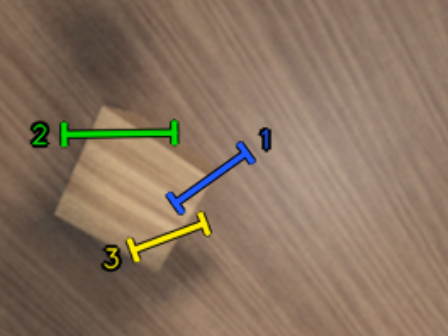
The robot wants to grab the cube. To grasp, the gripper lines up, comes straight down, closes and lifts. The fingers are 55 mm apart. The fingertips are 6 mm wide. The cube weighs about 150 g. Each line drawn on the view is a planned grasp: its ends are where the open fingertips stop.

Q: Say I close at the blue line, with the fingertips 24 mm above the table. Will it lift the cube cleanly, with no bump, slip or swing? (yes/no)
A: no
